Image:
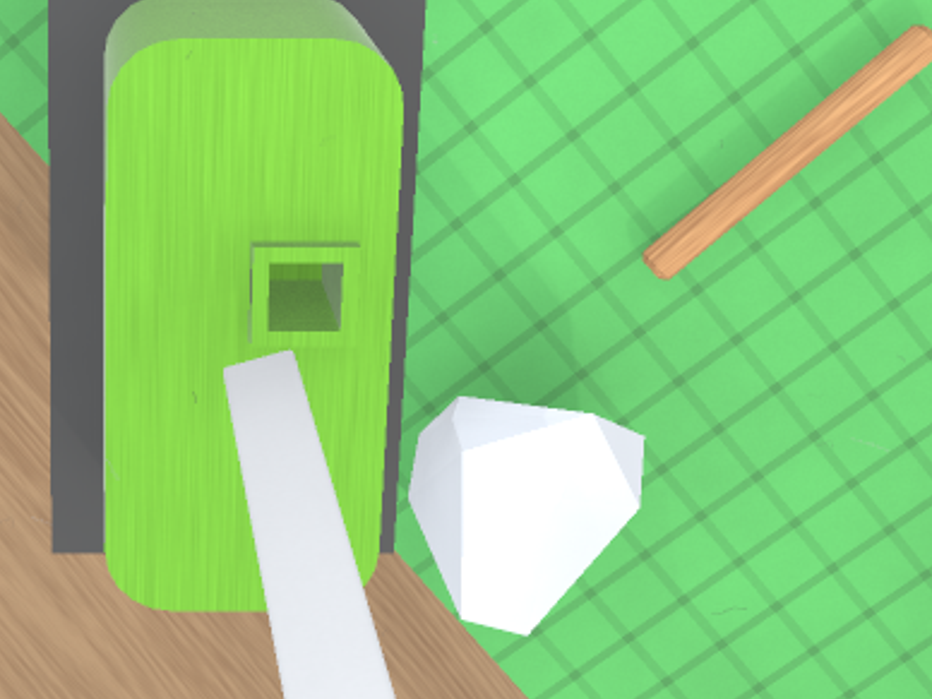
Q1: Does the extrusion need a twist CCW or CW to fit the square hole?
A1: It needs a 17° twist CW.
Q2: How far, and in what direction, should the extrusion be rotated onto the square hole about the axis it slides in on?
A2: 17 degrees clockwise
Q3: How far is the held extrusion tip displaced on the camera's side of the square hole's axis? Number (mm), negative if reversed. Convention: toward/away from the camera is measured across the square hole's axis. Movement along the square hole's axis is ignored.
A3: -7.8
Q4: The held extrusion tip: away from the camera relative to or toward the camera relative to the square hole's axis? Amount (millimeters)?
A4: 7.8 mm away
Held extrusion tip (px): [266, 390]
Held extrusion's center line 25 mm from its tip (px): [287, 478]
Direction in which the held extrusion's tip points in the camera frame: [0.00, -0.28, 0.96]
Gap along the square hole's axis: 9.3 mm
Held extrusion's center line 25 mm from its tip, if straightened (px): [287, 478]
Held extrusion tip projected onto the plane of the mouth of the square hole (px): [259, 363]
